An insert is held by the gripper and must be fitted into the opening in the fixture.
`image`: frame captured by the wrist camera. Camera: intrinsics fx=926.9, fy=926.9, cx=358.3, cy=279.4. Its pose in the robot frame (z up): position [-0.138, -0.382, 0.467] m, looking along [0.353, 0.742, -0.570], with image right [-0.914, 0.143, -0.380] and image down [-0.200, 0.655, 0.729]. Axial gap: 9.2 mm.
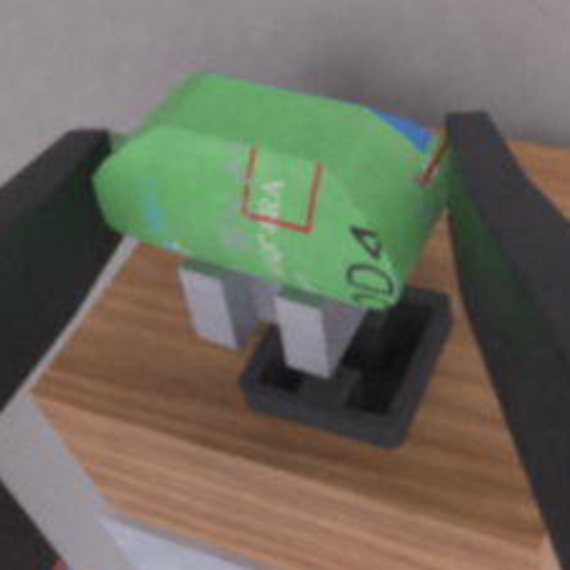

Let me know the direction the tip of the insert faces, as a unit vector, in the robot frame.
[0.07, 1.00, 0.05]
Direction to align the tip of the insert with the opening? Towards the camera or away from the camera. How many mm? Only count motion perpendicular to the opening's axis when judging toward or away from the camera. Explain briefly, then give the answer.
Tip at (295, 308), opening at (346, 340)
Gap along the axis ≈ 9.2 mm
Pushed straight in, it lands at (305, 342)
Its miss has a component of 9.1 px away from the camera
Scale that way ≈ 4.53 px/mm
Offset = 9.1 / 4.53 = 2.0 mm
Answer: 2.0 mm towards
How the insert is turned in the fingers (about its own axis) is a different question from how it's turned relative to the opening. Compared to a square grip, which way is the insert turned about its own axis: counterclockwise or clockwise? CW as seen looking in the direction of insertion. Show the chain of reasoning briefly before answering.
Across its tip, its midline runs from (236, 290) to (356, 326)
Square in the fingers, that would run from (228, 310) to (362, 305)
So it's rolled about 23° clockwise
Answer: Clockwise
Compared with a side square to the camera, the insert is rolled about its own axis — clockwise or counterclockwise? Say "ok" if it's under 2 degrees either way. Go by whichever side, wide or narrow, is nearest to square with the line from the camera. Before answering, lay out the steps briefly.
Across its tip, its midline runs from (236, 290) to (356, 326)
Square to the camera, that would run from (228, 319) to (361, 297)
So it's rolled about 33° clockwise
Answer: Clockwise
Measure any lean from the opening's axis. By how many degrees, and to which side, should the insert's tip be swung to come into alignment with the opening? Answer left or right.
5 degrees, right
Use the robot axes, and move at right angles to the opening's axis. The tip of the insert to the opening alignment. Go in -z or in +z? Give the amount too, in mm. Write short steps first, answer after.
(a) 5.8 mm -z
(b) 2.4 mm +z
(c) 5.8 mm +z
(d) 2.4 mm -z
Move right ≈ 6.8 mm, along [-0.81, 0.00, -0.59]
Move away from the camera ≈ -2.0 mm, along [0.59, 0.00, -0.81]
z: 6.8 × -0.59 + -2.0 × -0.81 = -2.4 mm
Answer: d
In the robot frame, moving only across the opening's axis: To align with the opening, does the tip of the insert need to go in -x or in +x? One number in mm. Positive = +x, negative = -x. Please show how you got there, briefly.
Move right ≈ 6.8 mm, along [-0.81, 0.00, -0.59]
Move away from the camera ≈ -2.0 mm, along [0.59, 0.00, -0.81]
x: 6.8 × -0.81 + -2.0 × 0.59 = -6.7 mm
Answer: -6.7
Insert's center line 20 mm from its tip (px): (281, 220)
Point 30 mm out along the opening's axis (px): (314, 216)
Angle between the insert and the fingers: 69 degrees
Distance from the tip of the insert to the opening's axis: 7.1 mm
